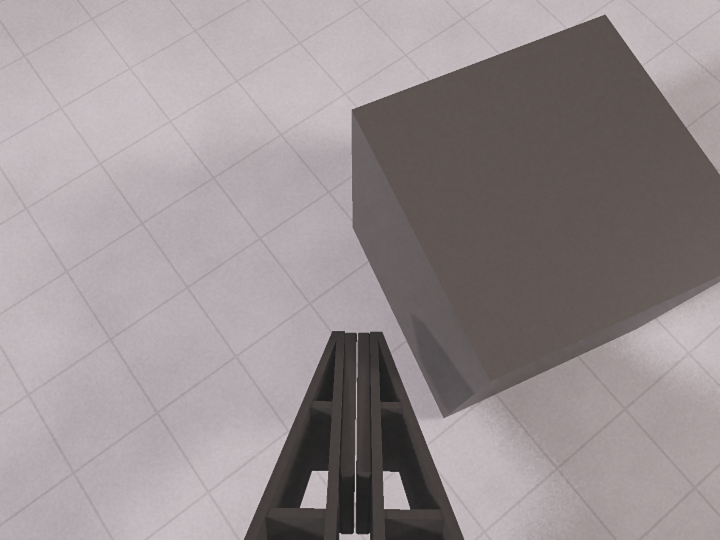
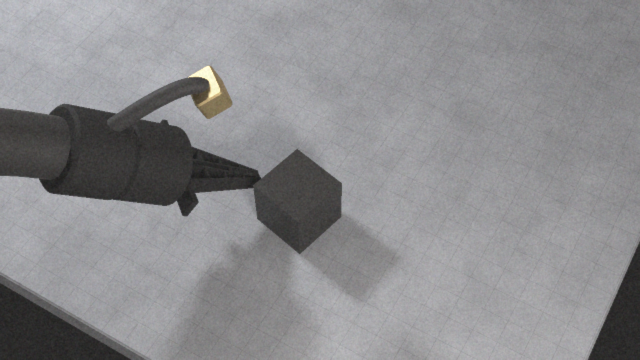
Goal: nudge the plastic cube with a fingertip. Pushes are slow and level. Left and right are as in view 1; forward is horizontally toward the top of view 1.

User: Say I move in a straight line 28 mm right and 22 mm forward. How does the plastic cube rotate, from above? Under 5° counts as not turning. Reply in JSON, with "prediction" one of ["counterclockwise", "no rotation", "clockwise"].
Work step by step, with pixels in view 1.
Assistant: The push goes from [357, 360] to [483, 262].
In view 1, it goes mostly right.
The center of mass is at [516, 236]. Projected to the push's height, it's at [521, 229].
The push's line passes through the center of mass.
Pushing right, through the center of mass, slides it with almost no turn.
Answer: {"prediction": "no rotation"}
